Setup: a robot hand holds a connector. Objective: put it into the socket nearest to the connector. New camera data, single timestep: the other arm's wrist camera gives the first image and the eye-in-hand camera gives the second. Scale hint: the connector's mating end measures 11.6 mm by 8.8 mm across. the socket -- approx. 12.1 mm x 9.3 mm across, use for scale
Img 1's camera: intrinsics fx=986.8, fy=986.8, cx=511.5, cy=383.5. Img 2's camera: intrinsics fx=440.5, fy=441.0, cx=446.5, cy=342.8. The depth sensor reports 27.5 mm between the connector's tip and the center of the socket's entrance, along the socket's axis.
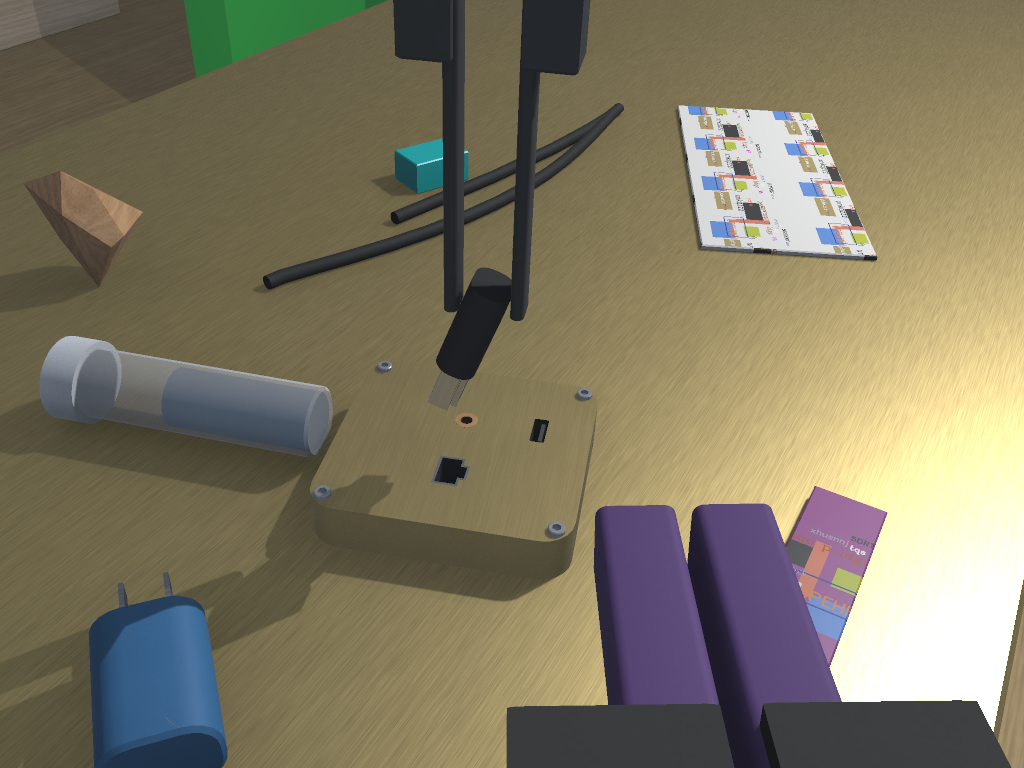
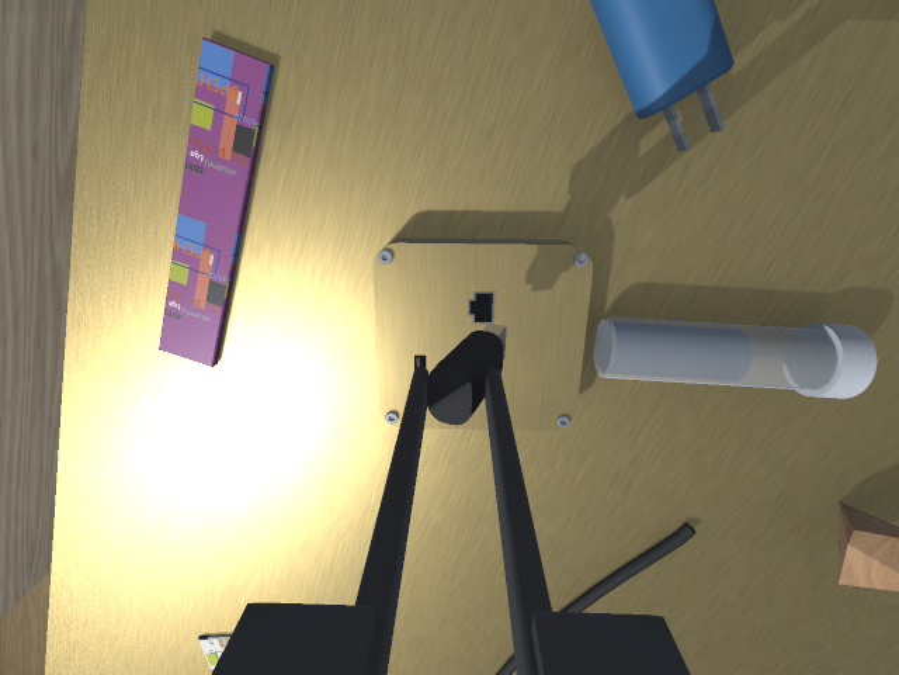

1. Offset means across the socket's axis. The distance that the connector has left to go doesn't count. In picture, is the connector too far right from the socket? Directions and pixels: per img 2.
Yes
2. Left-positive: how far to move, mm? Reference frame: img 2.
2.2 mm
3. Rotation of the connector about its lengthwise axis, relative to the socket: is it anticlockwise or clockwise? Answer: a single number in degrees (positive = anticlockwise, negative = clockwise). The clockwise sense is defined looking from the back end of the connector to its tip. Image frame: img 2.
0
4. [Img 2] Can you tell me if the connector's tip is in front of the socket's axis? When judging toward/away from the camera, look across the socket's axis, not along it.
no
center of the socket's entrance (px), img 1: (448, 470)
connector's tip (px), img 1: (441, 396)
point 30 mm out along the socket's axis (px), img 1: (448, 399)
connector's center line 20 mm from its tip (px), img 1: (462, 350)
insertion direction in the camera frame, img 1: [-0.03, 0.80, 0.60]
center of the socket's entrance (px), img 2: (483, 307)
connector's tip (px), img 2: (496, 340)
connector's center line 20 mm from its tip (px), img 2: (479, 360)
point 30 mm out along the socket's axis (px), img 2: (488, 330)
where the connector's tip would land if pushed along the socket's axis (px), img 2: (491, 318)
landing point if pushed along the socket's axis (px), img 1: (442, 460)
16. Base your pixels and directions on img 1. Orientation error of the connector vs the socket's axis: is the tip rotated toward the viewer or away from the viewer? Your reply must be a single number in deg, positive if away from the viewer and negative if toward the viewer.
4
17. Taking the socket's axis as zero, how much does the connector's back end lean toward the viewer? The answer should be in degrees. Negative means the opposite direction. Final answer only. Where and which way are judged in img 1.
4
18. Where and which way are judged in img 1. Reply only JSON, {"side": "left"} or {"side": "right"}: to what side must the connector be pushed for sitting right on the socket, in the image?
{"side": "right"}
